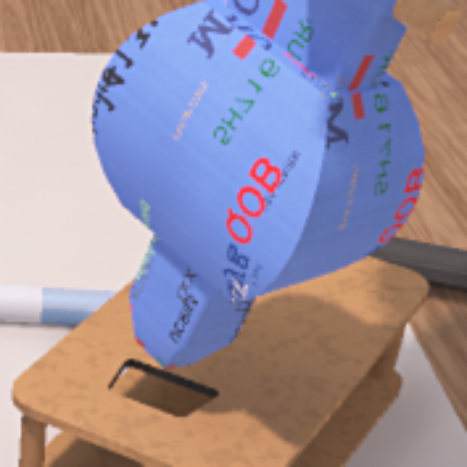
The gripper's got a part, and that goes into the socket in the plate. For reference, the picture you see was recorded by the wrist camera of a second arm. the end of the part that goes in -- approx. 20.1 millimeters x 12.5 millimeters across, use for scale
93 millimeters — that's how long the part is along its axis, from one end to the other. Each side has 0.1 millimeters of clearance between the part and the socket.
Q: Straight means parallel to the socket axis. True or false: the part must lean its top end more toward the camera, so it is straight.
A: False
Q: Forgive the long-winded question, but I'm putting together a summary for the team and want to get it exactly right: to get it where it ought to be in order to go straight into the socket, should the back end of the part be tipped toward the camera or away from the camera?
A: Away
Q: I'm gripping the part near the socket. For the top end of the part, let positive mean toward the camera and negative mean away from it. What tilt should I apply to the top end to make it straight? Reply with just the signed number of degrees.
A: -3.4
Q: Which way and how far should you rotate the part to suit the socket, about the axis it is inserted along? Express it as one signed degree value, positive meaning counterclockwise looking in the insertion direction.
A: +17.1°
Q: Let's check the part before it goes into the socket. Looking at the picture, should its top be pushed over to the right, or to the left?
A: Left
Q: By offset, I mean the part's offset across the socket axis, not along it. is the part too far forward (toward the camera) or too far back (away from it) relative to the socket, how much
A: too far forward, 1.6 mm
